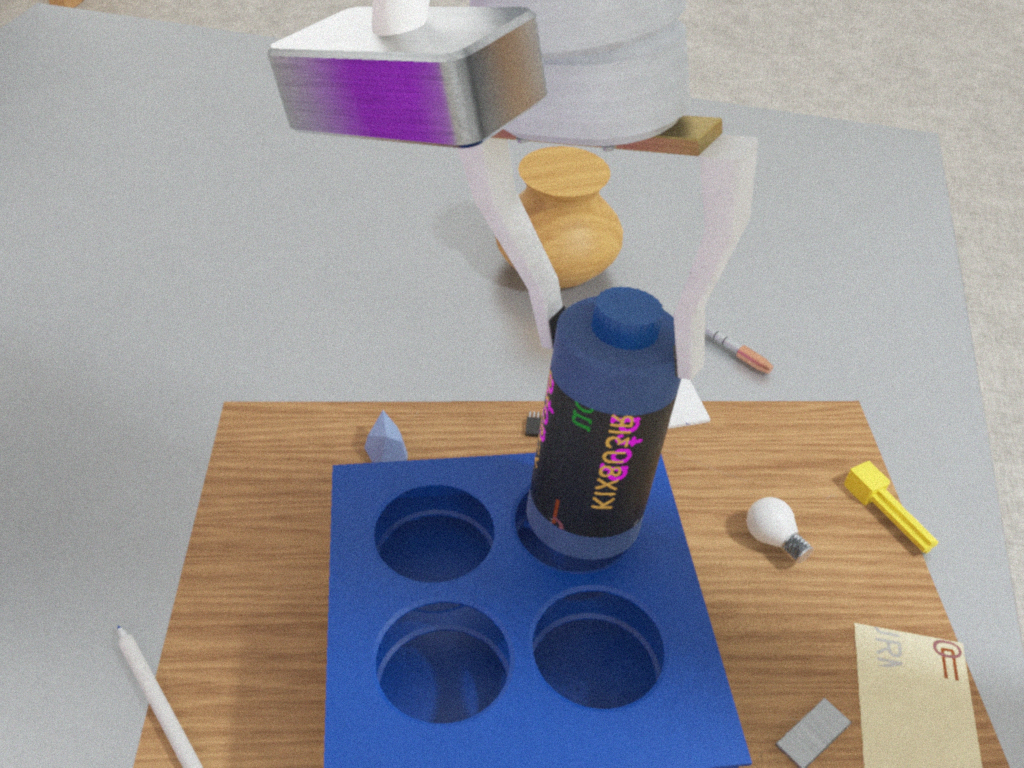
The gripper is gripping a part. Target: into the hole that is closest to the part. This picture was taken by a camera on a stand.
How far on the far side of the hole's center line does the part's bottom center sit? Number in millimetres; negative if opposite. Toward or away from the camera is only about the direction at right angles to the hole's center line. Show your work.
Bottom at [582, 518], hole at [574, 520]
Gap along the axis ≈ 8.3 mm
Pushed straight in, it lands at [581, 528]
Its miss has a component of 6.9 px to the near side
Scale that way ≈ 1.66 px/mm
Offset = 6.9 / 1.66 = 4.2 mm
Answer: -4.2
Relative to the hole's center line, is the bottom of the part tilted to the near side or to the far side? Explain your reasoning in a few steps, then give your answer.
If it were straight, the part would be seen about 38° from end-on
It's seen about 44° from end-on
Its upper end leans 44 - 38 = 6° to the far side, so its bottom points to the near side
Answer: near side
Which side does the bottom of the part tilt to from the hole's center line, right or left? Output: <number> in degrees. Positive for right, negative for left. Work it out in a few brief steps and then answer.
Bottom at [582, 518]
50 mm back along its center line: [600, 440]
If it were straight, that would be at [592, 448]
The difference has a component of 6.1 px right
At about 2.28 px/mm, that's 6.1 / 2.28 = 2.7 mm
Its upper end leans asin(2.7 / 50) = 3° that way, so its bottom points left
Answer: -3
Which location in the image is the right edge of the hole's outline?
[633, 529]
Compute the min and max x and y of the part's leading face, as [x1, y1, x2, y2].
[530, 480, 634, 558]
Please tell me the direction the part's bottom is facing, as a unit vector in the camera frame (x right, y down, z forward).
[-0.11, 0.77, 0.62]
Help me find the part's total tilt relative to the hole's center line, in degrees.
7°
